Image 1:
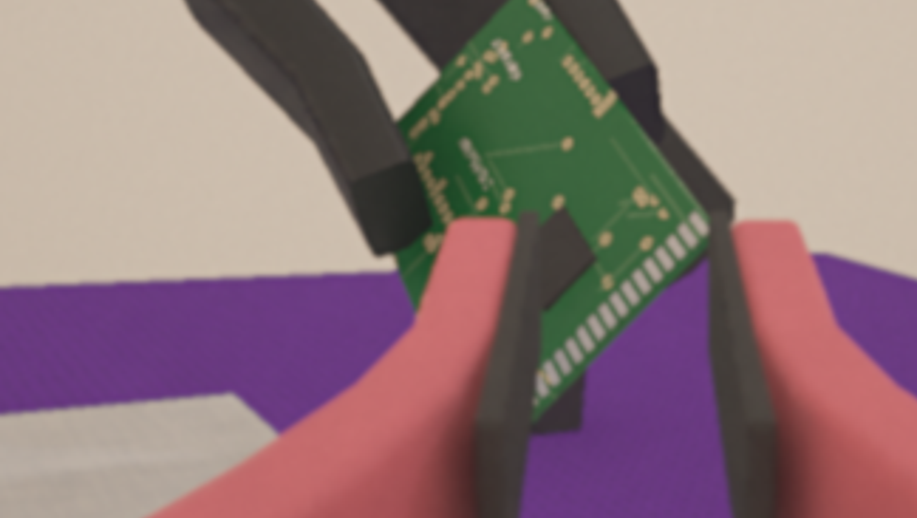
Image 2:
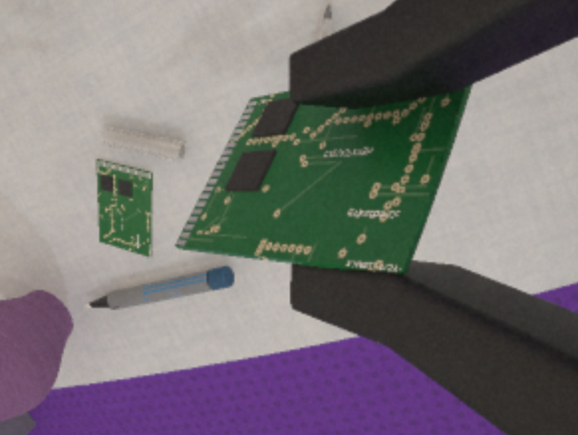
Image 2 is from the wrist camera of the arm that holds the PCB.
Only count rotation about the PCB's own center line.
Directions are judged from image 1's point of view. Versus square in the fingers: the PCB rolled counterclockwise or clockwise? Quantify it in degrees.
counterclockwise, 32°

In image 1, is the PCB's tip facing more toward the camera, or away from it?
toward

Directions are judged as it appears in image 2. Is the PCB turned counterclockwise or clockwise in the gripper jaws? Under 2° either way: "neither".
clockwise

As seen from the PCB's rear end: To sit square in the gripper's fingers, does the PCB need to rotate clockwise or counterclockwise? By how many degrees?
counterclockwise, 32°

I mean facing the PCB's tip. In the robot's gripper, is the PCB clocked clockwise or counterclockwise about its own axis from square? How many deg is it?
counterclockwise, 32°
